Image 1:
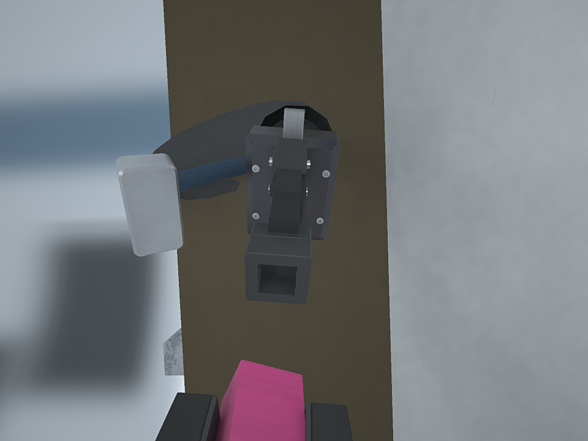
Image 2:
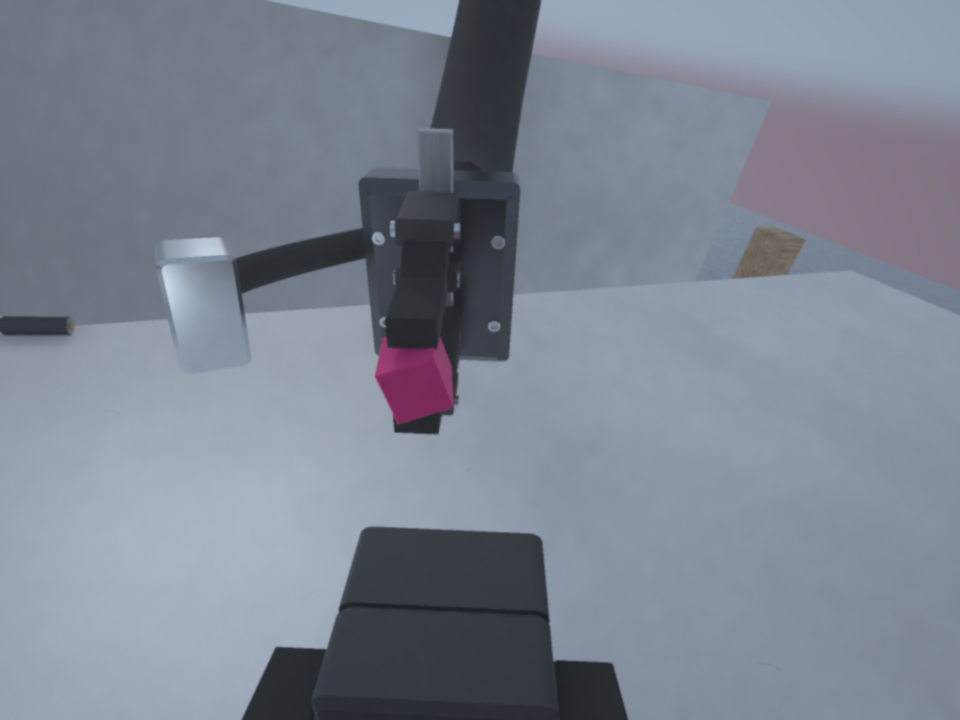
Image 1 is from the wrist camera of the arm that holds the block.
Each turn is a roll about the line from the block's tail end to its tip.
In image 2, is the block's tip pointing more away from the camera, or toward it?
toward

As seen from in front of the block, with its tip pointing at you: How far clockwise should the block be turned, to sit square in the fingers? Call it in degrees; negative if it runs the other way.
19

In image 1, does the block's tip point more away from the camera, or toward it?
away
